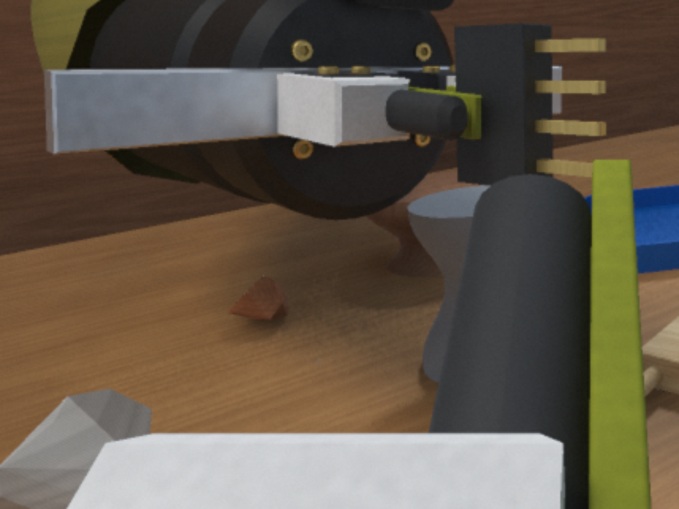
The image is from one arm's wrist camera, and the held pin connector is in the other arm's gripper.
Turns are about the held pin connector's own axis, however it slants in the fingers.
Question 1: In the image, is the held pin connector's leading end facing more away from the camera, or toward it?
Toward
